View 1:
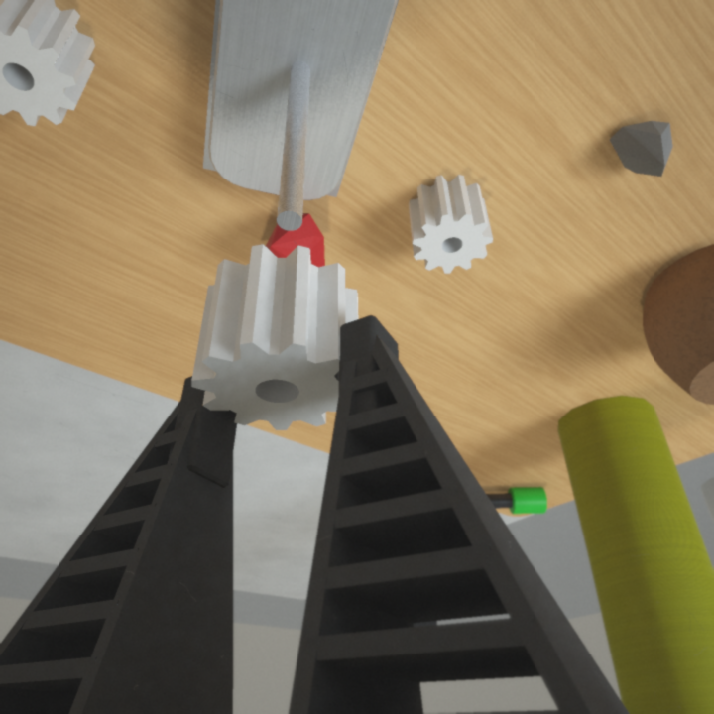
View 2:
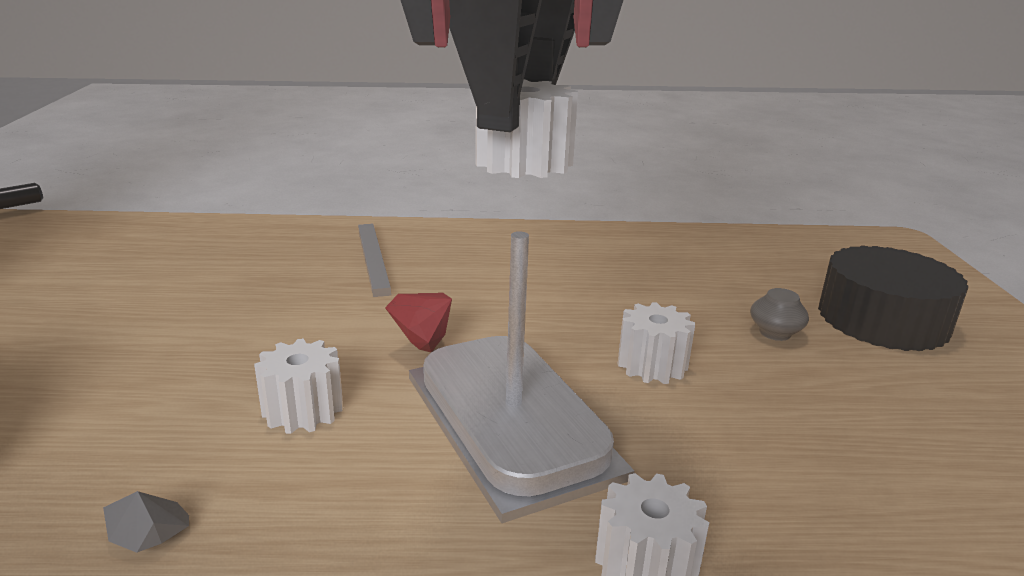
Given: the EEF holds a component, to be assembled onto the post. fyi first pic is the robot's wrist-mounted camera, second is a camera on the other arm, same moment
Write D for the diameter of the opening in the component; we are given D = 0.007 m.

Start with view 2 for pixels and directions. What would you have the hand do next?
It's lined up and straight, so guide it straight on.
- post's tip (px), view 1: [289, 221]
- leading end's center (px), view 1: [283, 298]
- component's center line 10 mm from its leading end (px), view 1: [280, 343]
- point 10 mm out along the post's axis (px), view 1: [286, 256]
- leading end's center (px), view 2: [524, 163]
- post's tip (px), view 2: [520, 234]
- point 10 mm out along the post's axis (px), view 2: [521, 201]
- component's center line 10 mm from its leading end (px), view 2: [525, 126]
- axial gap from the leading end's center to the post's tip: 21.2 mm
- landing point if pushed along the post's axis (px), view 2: [521, 235]
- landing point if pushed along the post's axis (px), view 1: [289, 218]
